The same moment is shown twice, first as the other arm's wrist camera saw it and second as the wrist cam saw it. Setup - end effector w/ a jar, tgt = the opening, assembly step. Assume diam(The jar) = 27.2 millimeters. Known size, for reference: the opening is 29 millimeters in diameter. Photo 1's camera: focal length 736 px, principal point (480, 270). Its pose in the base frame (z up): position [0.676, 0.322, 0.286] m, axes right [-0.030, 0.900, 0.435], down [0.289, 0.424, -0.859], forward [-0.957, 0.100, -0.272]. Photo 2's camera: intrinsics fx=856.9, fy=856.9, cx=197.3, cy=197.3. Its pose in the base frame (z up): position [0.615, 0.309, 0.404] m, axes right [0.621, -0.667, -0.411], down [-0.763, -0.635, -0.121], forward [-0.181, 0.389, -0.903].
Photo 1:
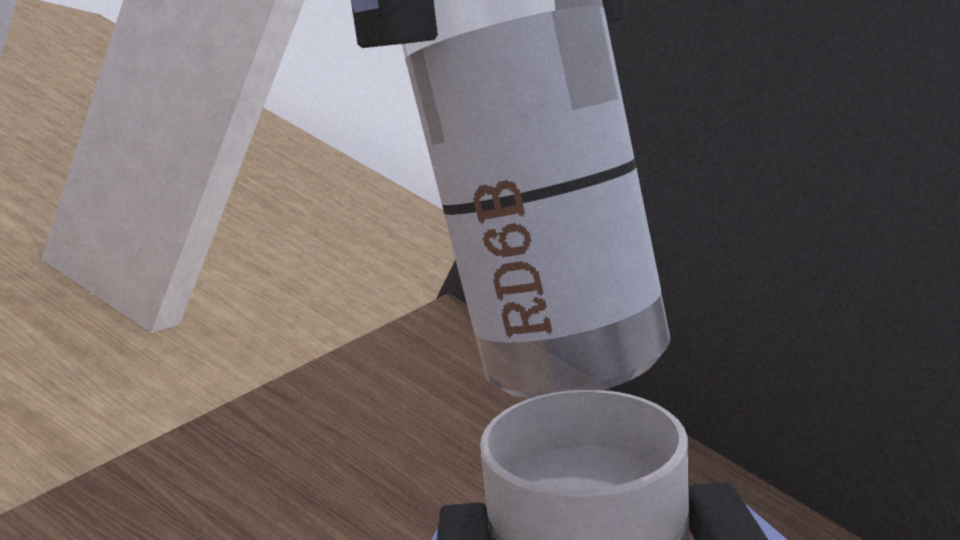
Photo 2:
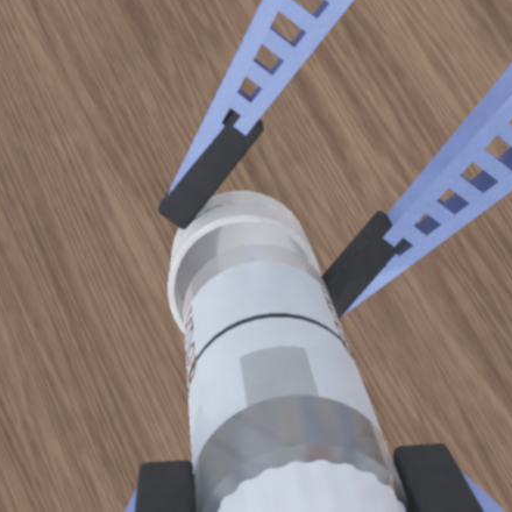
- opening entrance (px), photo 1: (581, 434)
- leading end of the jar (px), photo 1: (578, 365)
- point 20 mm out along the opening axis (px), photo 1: (573, 312)
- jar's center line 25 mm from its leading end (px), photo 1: (540, 199)
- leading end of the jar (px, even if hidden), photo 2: (254, 304)
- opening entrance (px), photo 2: (245, 290)
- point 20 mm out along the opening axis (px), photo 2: (250, 327)
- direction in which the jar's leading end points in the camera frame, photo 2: [-0.05, -0.39, 0.92]
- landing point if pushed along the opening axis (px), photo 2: (251, 282)
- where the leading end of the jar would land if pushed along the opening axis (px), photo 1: (583, 441)

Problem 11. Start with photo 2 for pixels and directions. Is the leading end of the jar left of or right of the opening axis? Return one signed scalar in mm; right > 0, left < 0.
1.5

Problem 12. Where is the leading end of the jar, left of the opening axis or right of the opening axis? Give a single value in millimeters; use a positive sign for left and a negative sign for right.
-1.5

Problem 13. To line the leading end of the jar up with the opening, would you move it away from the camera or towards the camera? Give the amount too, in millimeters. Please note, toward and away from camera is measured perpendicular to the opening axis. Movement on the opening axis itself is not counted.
1.4 mm away

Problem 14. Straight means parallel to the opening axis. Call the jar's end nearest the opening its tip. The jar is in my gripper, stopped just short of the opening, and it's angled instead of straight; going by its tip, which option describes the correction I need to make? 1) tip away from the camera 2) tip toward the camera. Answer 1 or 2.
1

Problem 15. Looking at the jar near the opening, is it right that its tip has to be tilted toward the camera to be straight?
No

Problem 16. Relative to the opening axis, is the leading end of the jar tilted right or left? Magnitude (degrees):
1.5° left

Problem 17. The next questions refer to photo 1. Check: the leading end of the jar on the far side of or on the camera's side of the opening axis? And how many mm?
2.0 mm to the camera's side

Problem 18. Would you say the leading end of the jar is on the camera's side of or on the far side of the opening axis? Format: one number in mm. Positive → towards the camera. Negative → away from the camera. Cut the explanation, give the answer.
2.0
